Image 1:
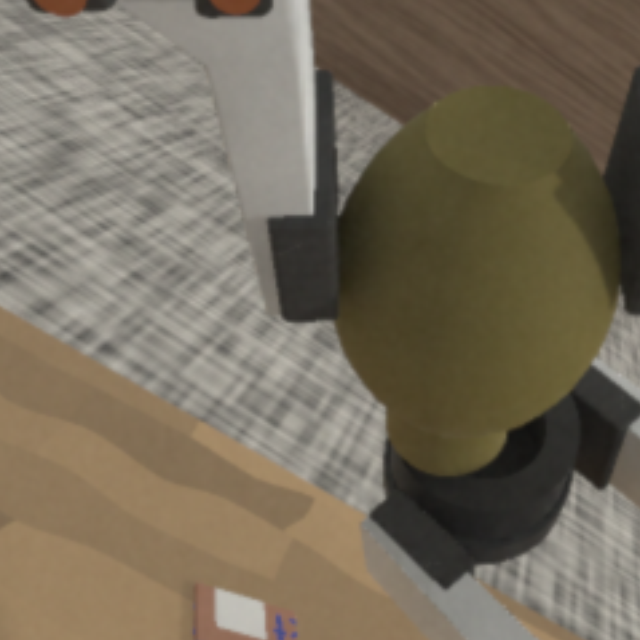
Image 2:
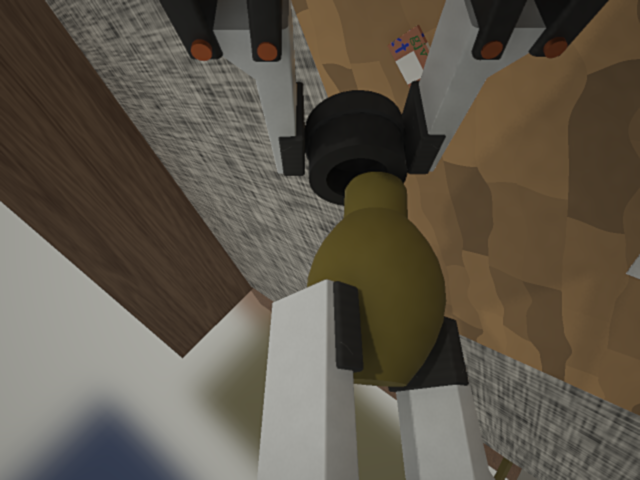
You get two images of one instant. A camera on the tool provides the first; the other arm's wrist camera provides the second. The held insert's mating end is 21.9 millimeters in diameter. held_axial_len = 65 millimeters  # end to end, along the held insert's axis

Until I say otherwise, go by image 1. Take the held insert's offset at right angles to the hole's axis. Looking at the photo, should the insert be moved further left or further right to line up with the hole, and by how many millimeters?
Further right, 7.2 mm

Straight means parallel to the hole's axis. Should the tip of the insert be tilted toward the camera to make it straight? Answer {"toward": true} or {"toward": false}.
{"toward": false}

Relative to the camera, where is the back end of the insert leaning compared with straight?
Away from the camera

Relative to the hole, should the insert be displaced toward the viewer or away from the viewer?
Away from the viewer

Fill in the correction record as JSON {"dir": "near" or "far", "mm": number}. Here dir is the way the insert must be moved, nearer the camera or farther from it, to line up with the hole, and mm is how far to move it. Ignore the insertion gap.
{"dir": "far", "mm": 3.2}

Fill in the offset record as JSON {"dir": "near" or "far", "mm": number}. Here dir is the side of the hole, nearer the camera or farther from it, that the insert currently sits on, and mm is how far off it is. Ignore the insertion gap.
{"dir": "near", "mm": 3.2}
